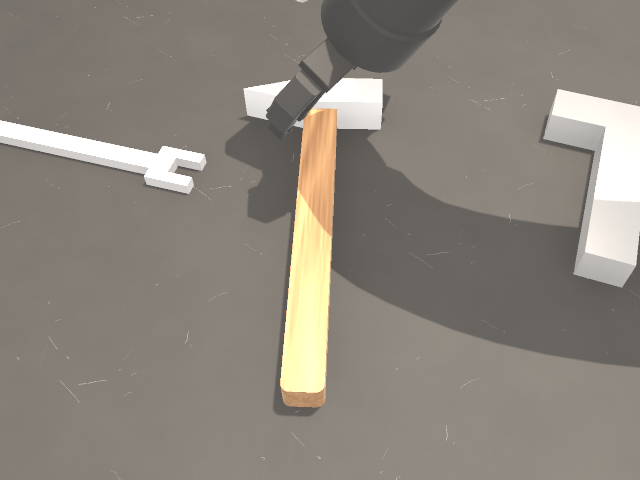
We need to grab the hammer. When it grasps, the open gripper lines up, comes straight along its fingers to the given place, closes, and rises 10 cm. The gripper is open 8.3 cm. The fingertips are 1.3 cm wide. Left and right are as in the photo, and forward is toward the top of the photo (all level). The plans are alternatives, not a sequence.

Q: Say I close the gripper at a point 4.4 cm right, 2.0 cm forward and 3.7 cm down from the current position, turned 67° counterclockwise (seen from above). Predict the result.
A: A finger hits the table on the way in.

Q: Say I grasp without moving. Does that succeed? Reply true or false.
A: false
